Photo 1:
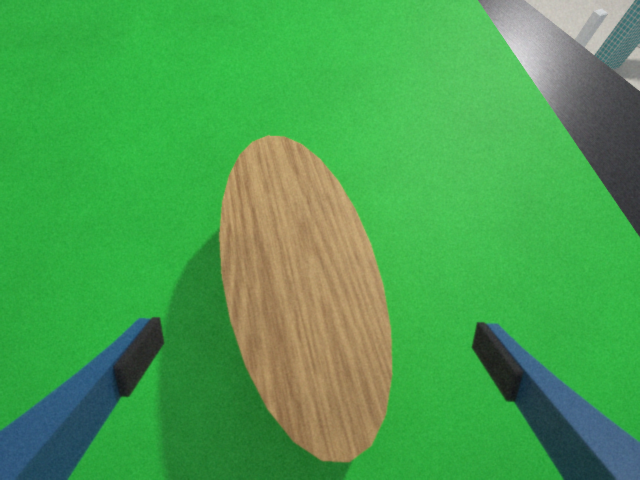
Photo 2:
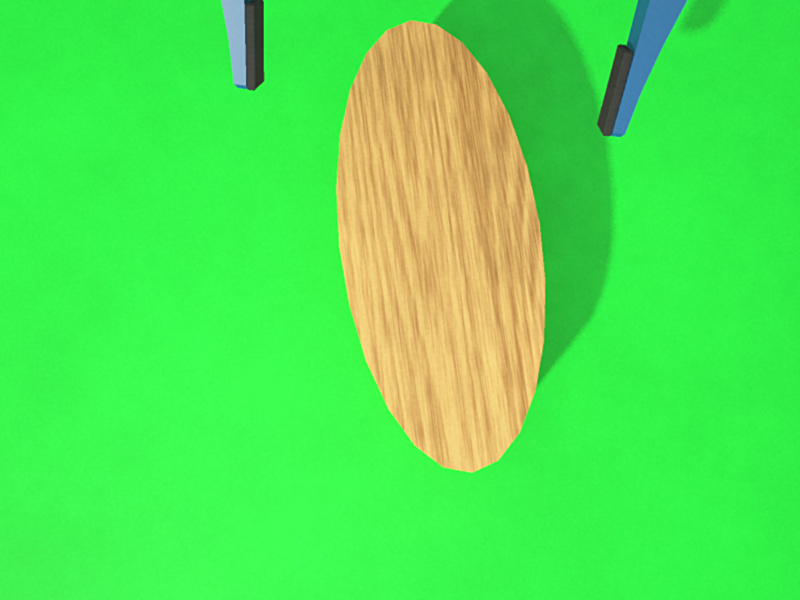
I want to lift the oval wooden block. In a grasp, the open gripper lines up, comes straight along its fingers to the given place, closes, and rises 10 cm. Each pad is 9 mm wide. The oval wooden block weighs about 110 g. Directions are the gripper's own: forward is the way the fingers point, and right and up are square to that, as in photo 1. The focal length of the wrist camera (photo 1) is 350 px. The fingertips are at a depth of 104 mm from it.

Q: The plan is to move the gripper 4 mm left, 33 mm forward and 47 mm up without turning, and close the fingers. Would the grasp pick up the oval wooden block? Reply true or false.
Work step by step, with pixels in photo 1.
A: Open fingertips: (171, 152) and (444, 158)
Their height above the table: 59 mm
Way in: clear.
Between the pads: nothing. They close 33 mm to the side of it.
Answer: false

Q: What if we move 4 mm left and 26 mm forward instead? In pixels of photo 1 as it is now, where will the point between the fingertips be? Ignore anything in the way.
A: (309, 289)

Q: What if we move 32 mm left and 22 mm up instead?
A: (203, 262)

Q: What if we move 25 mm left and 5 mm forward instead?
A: (238, 321)
